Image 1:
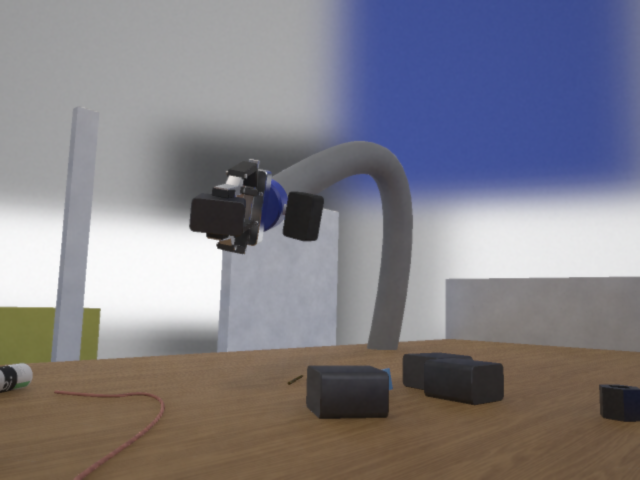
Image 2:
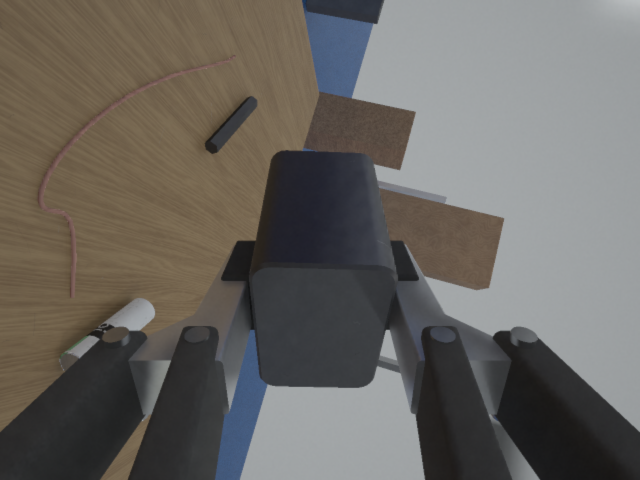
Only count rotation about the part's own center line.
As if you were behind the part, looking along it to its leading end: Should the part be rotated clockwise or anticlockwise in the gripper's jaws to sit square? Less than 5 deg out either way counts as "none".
none
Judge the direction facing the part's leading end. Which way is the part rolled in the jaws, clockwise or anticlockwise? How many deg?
2 deg anticlockwise
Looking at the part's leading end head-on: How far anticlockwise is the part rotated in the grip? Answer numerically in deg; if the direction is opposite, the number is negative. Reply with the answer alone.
2
